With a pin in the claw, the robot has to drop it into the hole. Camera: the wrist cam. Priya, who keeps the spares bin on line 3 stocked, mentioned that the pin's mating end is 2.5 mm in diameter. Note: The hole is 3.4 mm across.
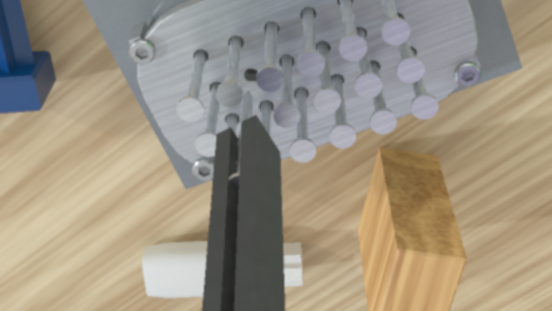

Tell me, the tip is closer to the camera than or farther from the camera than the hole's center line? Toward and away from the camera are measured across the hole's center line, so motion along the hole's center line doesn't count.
farther
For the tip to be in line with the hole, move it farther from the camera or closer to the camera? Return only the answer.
closer
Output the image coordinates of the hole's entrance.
(251, 75)
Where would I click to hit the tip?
(248, 91)
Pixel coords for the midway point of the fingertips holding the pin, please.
(248, 142)
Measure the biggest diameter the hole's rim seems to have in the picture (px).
15 px
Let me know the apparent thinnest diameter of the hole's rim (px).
13 px
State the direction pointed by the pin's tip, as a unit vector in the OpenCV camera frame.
[0.02, -0.49, 0.87]
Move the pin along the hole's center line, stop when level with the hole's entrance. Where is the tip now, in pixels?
(249, 78)
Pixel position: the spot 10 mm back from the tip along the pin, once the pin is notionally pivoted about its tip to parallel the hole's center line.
(246, 111)
